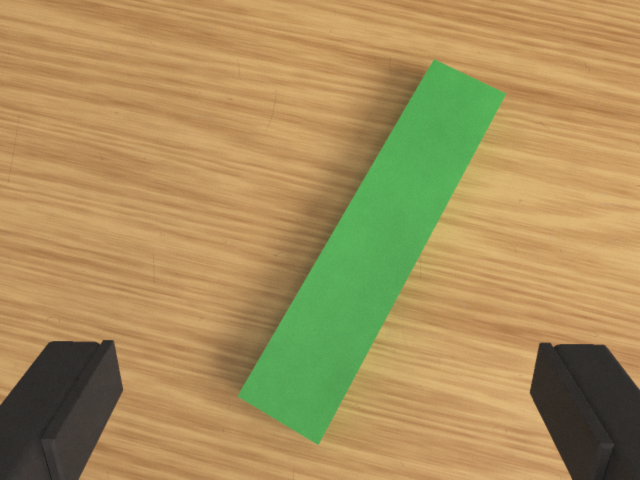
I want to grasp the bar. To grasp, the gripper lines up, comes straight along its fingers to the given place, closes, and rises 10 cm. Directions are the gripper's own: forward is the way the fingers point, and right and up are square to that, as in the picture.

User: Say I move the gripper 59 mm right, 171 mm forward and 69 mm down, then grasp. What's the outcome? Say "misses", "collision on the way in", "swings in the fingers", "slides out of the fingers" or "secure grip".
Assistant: collision on the way in
